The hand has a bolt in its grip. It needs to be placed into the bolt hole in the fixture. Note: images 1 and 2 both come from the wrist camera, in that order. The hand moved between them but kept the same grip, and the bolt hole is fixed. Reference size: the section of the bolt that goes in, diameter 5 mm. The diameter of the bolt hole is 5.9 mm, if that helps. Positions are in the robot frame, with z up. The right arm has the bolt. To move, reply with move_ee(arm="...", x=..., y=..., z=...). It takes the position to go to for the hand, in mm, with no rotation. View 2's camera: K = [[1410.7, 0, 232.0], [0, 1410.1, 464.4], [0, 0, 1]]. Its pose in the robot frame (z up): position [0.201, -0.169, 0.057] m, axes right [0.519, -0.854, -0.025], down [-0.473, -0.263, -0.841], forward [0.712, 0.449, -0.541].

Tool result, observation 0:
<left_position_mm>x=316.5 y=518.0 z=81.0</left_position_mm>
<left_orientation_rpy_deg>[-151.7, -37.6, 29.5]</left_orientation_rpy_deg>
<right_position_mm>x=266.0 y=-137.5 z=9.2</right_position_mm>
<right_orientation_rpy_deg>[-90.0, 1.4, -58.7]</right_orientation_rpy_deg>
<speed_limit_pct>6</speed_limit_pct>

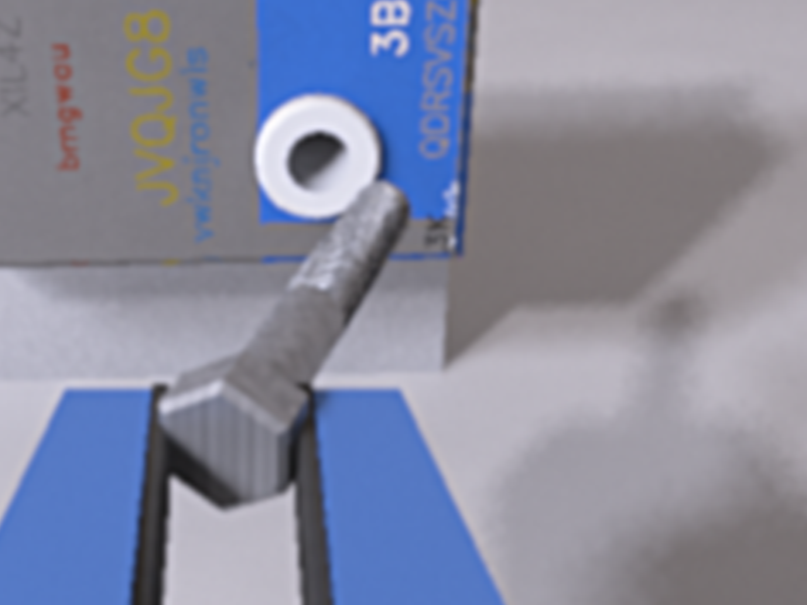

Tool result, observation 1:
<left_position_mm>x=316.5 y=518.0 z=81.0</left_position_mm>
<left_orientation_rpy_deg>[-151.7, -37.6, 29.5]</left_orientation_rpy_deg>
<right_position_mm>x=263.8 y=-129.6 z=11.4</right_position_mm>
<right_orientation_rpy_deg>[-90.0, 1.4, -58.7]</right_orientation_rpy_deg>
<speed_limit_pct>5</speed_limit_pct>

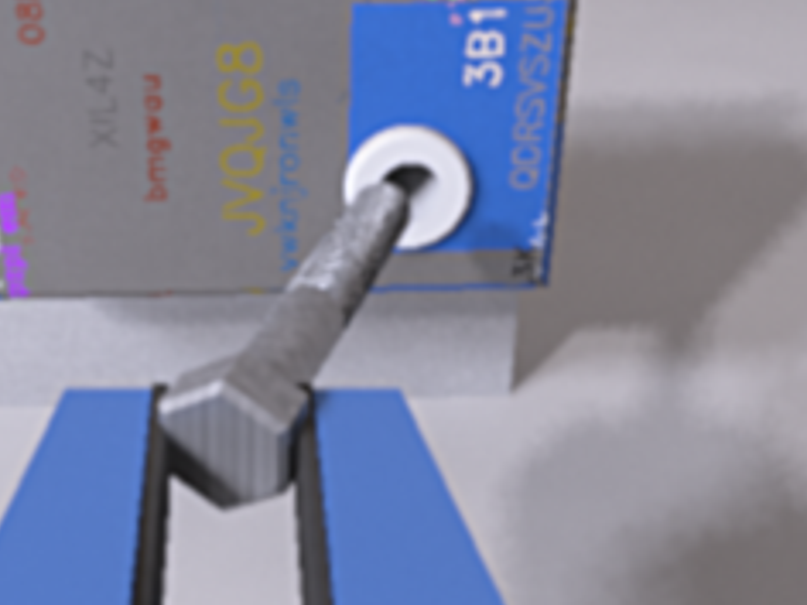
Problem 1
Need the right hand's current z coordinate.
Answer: 11.4 mm
